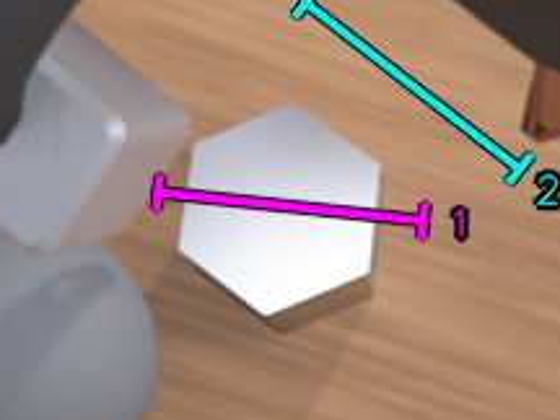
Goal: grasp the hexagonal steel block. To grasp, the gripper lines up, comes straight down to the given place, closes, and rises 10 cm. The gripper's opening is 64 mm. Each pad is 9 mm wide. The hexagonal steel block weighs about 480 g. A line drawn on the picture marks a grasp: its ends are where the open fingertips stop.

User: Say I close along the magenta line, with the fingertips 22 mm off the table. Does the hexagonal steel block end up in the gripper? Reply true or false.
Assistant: true
